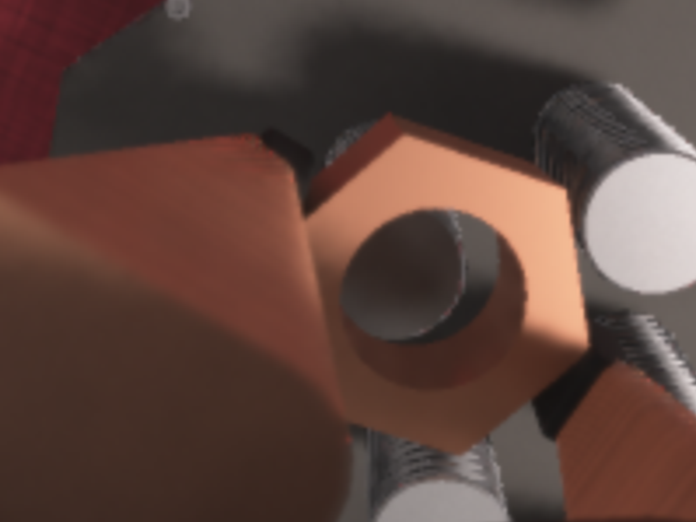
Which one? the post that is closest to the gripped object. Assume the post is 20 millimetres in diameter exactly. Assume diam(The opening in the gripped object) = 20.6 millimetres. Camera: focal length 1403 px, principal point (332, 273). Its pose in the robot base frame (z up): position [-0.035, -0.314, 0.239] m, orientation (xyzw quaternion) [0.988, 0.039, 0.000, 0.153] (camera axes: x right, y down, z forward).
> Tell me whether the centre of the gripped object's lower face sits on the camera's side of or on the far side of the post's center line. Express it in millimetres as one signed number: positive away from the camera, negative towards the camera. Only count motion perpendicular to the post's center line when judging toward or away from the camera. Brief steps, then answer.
Leading end at (414, 263), post at (390, 271)
Gap along the axis ≈ 9.2 mm
Pushed straight on, it lands at (411, 242)
Its miss has a component of 26.3 px towards the camera
Scale that way ≈ 7.53 px/mm
Offset = 26.3 / 7.53 = 3.5 mm
=> -3.5
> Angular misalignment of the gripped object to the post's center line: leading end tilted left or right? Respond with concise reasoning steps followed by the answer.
Leading end at (414, 263)
10 mm back along its center line: (425, 284)
If it were straight, that would be at (418, 289)
The difference has a component of 7.5 px right
At about 8.81 px/mm, that's 7.5 / 8.81 = 0.9 mm
Its back end leans asin(0.9 / 10) = 5° that way, so its leading end points left
=> left
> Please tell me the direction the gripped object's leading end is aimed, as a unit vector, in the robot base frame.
[-0.07, -0.07, -1.00]
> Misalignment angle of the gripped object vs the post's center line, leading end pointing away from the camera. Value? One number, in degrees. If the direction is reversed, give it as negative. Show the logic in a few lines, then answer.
If it were straight, the gripped object would be seen about 17° from end-on
It's seen about 15° from end-on
Its back end leans 17 - 15 = 2° towards the camera, so its leading end points away from the camera
=> +2
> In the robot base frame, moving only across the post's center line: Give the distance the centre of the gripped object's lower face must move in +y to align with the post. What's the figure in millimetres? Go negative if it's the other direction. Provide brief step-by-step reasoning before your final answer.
Move right ≈ -3.0 mm, along [0.98, 0.21, 0.00]
Move away from the camera ≈ 3.5 mm, along [0.21, -0.98, 0.00]
y: -3.0 × 0.21 + 3.5 × -0.98 = -4.1 mm
=> -4.1
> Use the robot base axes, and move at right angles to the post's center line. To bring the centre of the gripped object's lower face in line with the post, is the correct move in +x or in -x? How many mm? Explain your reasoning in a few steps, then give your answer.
Move right ≈ -3.0 mm, along [0.98, 0.21, 0.00]
Move away from the camera ≈ 3.5 mm, along [0.21, -0.98, 0.00]
x: -3.0 × 0.98 + 3.5 × 0.21 = -2.2 mm
=> 2.2 mm -x
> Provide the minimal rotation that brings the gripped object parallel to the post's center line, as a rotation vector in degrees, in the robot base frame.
[4, -4, 0]
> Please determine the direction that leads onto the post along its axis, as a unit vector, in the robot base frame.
[0.00, 0.00, -1.00]
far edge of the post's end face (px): (399, 337)
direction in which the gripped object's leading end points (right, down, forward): [-0.07, -0.24, 0.97]
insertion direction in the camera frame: [0.01, -0.30, 0.95]
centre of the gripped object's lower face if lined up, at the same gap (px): (393, 293)
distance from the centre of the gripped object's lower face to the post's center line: 4.6 mm
